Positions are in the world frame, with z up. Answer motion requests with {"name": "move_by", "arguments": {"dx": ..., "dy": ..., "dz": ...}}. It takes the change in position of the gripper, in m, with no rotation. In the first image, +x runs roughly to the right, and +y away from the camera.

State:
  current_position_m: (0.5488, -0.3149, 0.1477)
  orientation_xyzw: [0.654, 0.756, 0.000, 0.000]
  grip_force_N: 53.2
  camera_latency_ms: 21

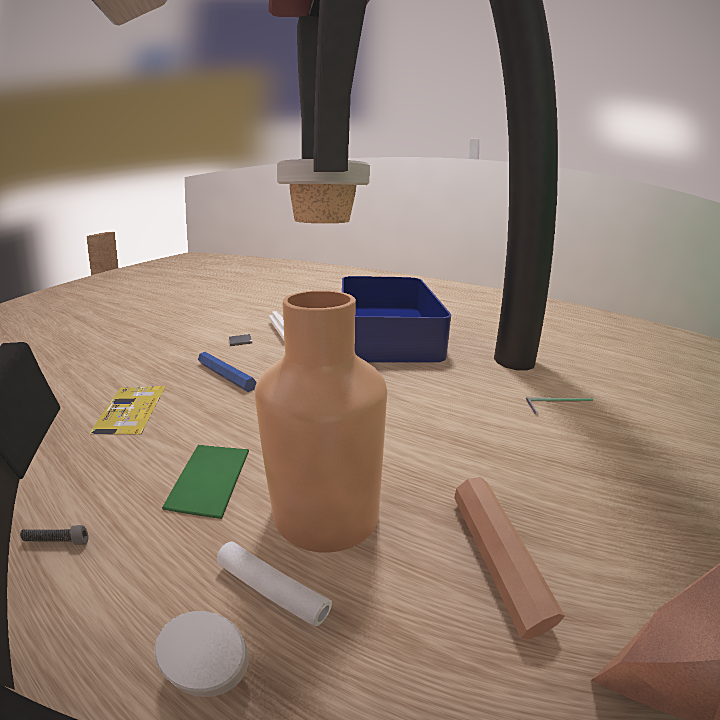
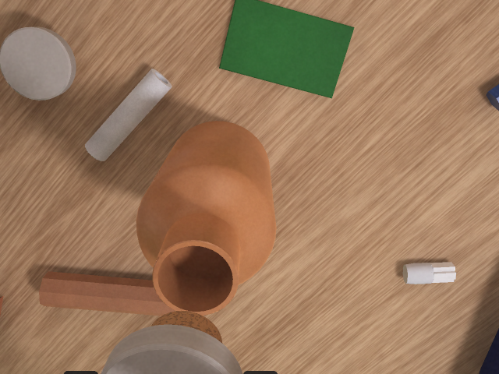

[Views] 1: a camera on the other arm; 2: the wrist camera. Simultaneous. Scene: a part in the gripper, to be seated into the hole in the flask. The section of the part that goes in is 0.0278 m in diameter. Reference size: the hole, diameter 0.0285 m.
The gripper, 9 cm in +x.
{"name": "move_by", "arguments": {"dx": 0.0900, "dy": 0.0000, "dz": 0.0000}}
